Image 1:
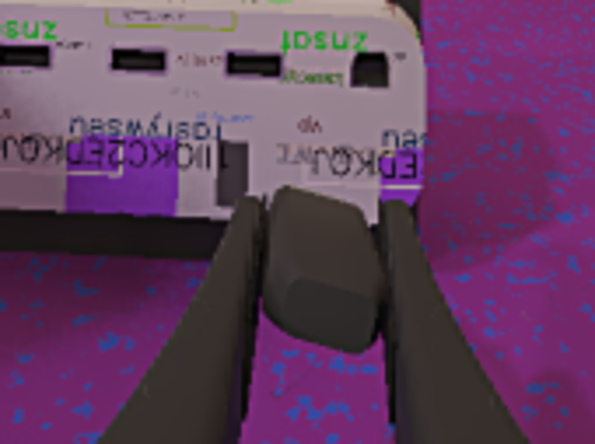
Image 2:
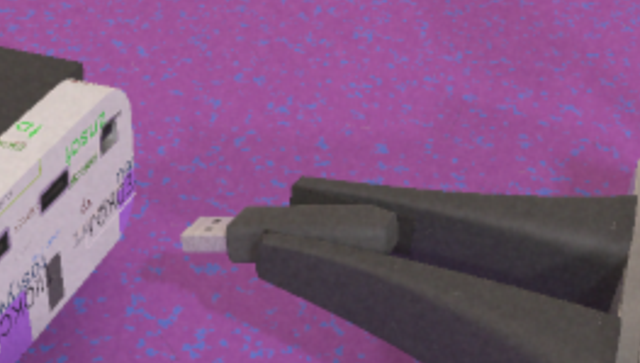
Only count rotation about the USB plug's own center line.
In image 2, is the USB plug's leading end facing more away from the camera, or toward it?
away
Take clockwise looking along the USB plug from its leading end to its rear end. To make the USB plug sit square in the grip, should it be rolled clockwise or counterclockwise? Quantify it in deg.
13.7° clockwise
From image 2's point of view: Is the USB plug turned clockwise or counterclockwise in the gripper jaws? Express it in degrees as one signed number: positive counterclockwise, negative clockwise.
-13.7
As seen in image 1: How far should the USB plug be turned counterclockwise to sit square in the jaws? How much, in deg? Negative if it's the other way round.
13.7
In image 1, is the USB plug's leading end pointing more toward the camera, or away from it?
away
